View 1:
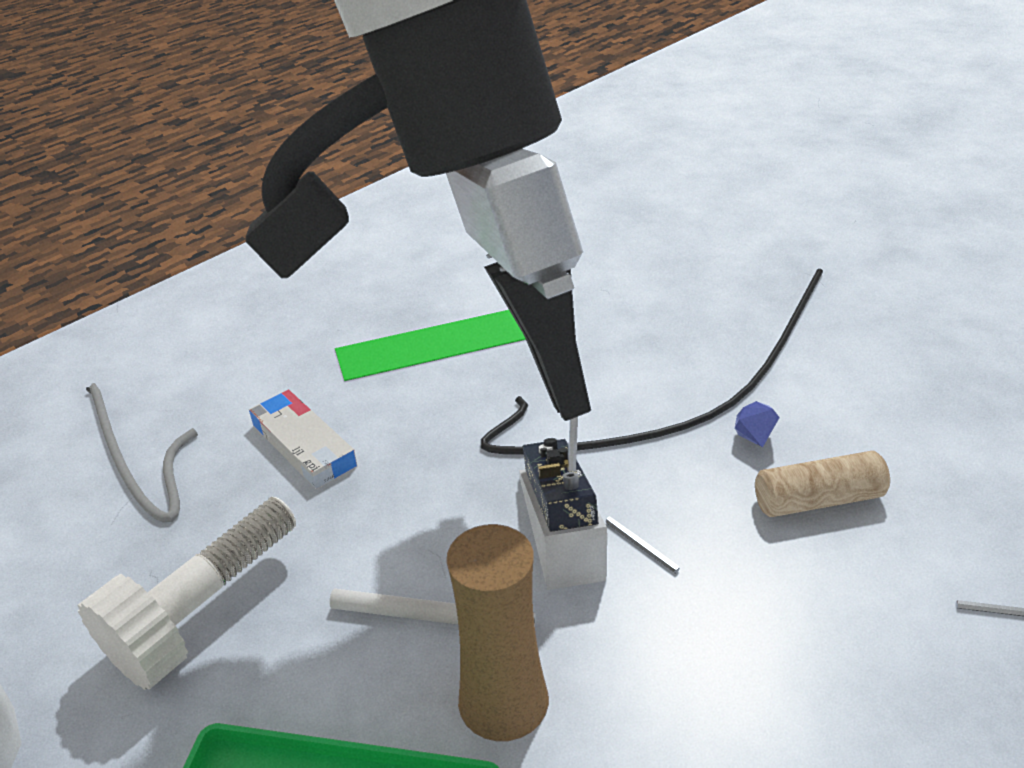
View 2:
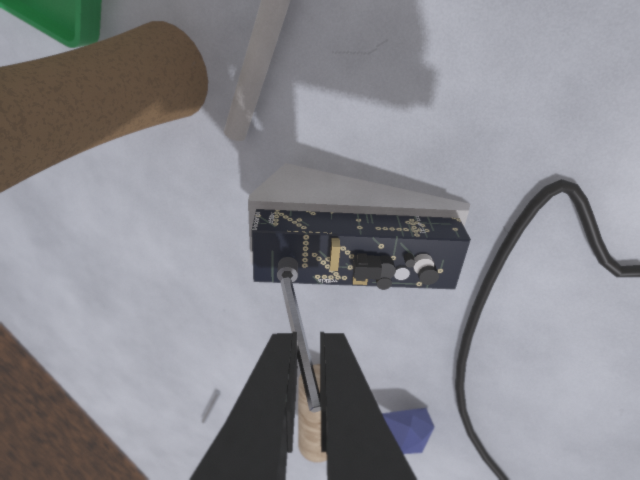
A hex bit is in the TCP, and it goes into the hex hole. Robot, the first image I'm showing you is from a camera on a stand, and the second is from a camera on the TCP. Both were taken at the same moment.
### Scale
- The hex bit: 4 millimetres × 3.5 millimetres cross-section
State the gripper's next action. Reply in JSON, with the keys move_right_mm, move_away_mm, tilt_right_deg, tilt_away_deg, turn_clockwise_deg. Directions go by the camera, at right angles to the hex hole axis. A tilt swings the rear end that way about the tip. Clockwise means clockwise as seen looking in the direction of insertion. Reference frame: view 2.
{"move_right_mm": 0.3, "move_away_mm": -0.7, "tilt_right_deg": -14, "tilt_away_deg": -10, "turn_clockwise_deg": 3}
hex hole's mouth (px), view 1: x=570, y=475
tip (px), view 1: x=571, y=471
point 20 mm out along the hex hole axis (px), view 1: x=566, y=435
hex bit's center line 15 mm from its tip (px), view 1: x=573, y=438
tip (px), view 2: x=285, y=280
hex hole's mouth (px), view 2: x=287, y=275
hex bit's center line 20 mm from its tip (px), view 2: x=297, y=329
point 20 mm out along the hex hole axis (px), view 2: x=284, y=316
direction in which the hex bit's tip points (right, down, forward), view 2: [-0.23, -0.69, 0.68]
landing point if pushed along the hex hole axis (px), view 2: x=286, y=276
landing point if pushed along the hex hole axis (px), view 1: x=572, y=475
